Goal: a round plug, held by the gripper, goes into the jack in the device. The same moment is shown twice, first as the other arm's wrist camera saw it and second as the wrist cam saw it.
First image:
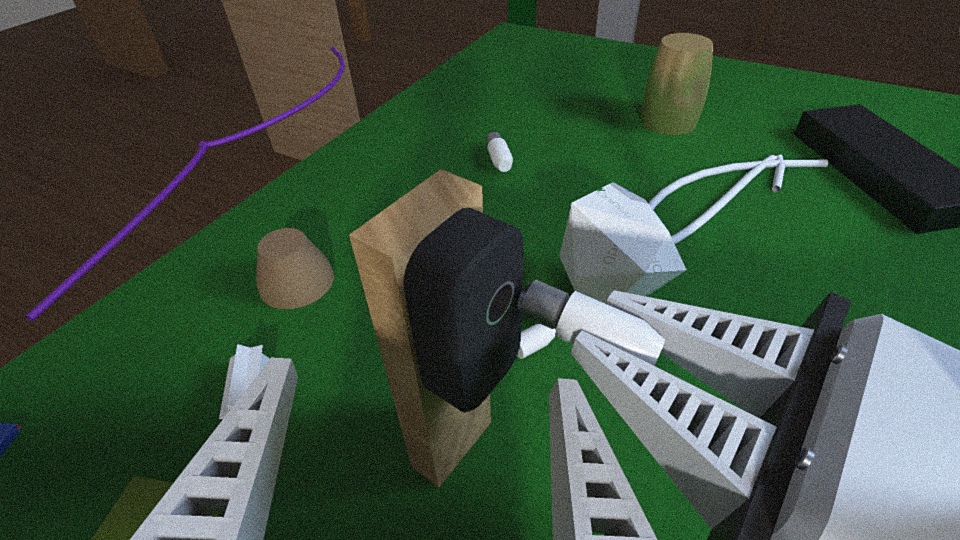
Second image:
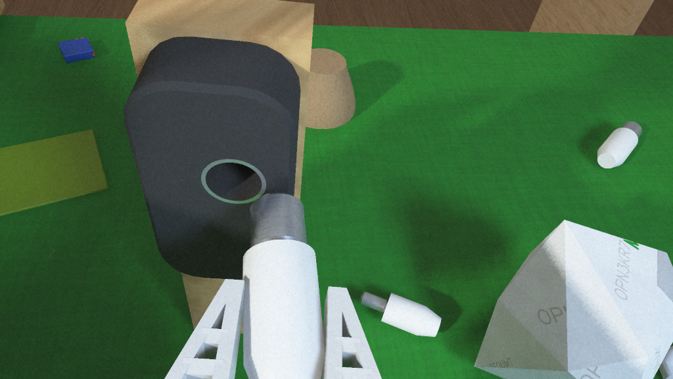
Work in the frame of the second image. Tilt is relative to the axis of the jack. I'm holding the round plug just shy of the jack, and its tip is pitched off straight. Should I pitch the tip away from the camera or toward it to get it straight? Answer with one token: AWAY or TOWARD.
AWAY
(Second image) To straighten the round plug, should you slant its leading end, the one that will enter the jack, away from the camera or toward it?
away
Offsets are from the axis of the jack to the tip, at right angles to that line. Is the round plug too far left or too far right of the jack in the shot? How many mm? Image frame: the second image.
Right, 9.9 mm
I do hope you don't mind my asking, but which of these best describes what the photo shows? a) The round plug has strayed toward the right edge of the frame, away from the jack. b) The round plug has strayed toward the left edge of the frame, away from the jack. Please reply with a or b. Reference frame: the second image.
a
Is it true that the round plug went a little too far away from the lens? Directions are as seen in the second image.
Yes
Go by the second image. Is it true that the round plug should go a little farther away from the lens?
No
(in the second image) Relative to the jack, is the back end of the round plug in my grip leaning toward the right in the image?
Yes
